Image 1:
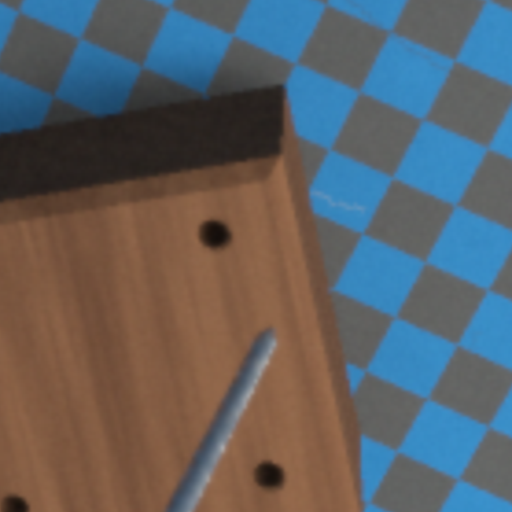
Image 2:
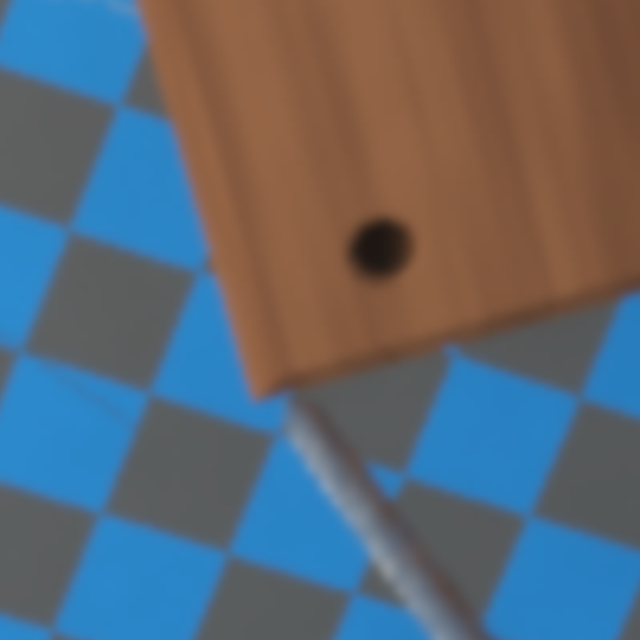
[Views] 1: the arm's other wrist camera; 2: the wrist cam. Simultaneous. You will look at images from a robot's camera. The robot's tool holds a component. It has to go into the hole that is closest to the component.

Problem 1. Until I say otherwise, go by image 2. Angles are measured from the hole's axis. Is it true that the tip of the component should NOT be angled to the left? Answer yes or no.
yes

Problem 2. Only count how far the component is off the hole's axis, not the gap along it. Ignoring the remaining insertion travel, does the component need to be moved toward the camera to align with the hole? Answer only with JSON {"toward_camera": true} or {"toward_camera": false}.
{"toward_camera": false}

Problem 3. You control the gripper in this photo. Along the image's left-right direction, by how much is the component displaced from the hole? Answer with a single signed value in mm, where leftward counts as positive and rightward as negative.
+6.5 mm

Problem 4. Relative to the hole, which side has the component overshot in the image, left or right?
Left

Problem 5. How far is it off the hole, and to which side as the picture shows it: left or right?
6.5 mm to the left
